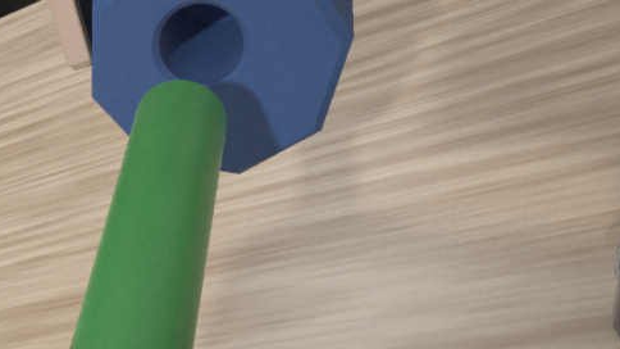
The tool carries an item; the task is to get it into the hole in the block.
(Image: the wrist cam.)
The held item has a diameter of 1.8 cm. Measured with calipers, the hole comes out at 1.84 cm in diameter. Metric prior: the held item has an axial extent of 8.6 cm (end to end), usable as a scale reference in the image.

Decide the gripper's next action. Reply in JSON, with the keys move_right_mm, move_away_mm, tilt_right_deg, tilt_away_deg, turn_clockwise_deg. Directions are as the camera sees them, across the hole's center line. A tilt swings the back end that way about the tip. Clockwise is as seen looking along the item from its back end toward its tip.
{"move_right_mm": 0.8, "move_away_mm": -1.9, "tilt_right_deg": 0, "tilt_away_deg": 0, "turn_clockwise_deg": 0}
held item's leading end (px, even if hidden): (181,119)
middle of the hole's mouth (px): (200,49)
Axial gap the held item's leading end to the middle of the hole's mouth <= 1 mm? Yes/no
no
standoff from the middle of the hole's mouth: 22.3 mm
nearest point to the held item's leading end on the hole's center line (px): (187,111)
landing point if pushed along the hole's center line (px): (194,57)
